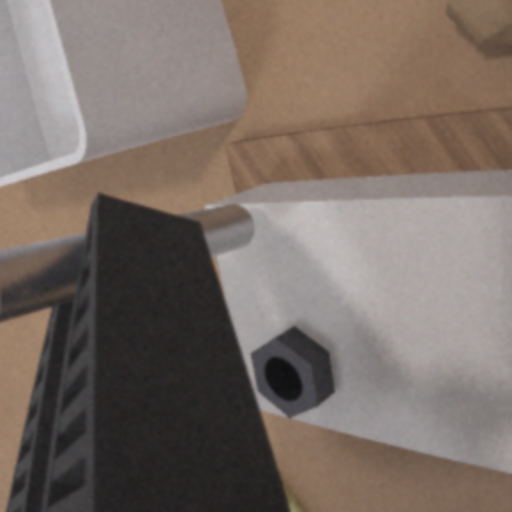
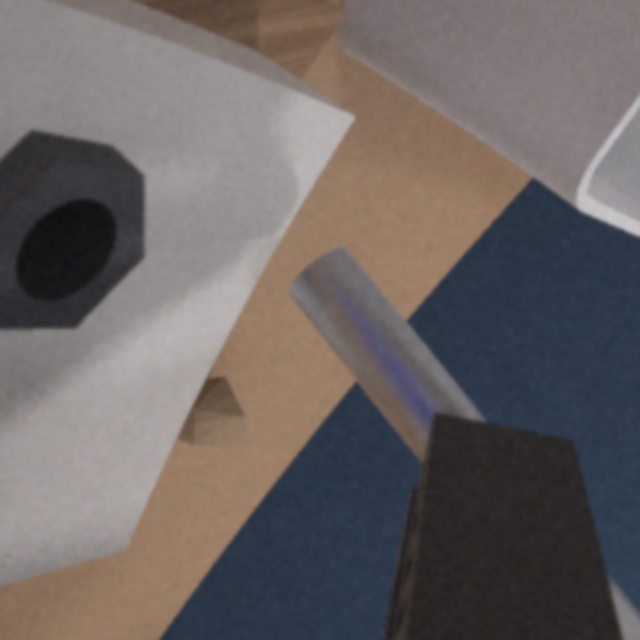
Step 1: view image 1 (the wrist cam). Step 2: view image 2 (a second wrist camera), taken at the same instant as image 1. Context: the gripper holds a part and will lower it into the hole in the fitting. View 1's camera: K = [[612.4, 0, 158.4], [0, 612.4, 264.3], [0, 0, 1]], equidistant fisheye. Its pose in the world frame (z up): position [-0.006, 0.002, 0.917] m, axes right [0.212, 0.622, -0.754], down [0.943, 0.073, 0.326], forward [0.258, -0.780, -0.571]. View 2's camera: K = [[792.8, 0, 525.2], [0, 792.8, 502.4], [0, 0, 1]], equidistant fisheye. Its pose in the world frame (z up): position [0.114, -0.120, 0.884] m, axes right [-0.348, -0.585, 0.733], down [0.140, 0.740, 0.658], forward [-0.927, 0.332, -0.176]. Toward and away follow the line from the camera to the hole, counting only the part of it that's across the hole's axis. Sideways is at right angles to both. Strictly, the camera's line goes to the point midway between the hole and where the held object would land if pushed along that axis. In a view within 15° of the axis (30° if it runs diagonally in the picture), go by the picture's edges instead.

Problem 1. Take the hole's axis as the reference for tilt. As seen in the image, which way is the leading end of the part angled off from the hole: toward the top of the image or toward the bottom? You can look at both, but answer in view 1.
bottom
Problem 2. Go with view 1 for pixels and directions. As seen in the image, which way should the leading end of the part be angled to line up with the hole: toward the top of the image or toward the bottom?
top
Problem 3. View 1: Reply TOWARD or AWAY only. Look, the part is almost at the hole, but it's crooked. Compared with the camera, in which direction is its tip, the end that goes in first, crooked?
AWAY
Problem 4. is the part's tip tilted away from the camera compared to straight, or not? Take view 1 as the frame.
yes
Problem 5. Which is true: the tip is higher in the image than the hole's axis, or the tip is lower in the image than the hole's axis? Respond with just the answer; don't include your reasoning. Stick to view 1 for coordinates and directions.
Higher
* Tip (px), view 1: (234, 226)
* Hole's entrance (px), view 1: (282, 379)
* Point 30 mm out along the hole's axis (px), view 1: (193, 440)
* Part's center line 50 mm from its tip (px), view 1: (71, 268)
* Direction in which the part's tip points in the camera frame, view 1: [0.62, -0.18, 0.77]
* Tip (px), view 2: (318, 272)
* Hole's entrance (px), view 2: (67, 251)
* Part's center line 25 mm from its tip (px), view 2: (429, 411)
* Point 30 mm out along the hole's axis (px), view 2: (232, 433)
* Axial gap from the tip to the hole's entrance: 3 mm
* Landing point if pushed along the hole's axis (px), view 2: (303, 259)
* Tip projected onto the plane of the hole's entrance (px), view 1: (244, 222)
